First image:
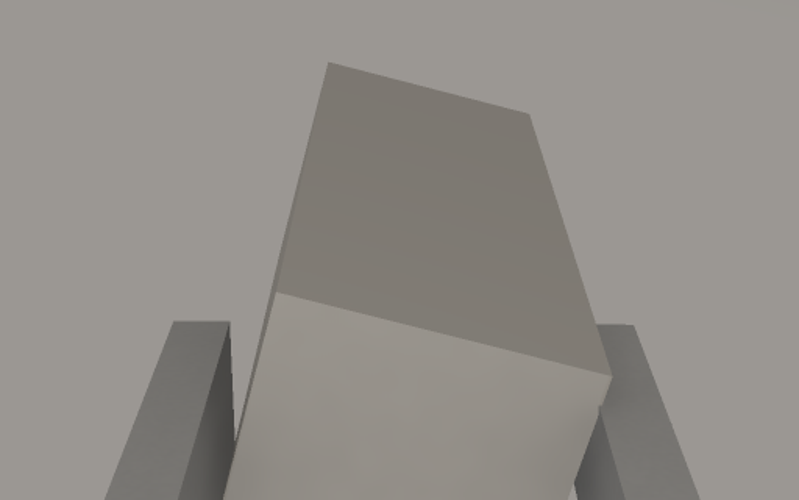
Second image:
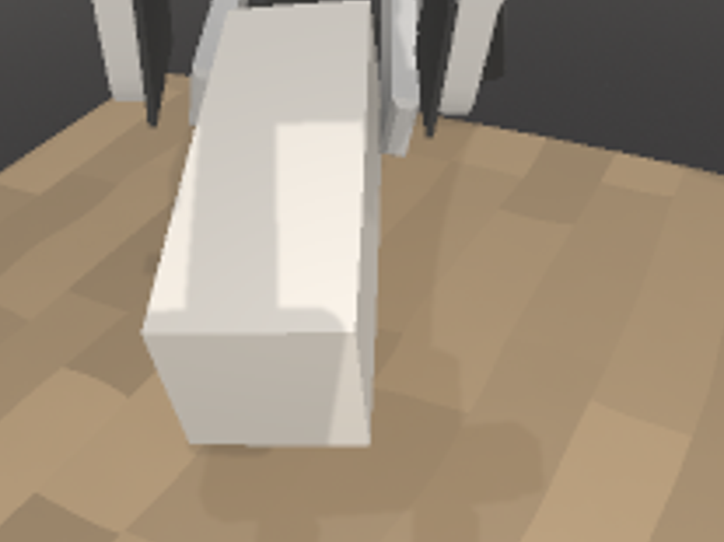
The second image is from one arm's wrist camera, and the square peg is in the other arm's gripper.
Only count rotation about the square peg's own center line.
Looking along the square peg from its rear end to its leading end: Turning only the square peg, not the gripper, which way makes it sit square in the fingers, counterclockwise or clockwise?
Counterclockwise
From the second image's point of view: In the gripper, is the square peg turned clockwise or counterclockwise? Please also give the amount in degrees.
15° counterclockwise
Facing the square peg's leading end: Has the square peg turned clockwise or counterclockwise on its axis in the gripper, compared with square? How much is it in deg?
15° counterclockwise
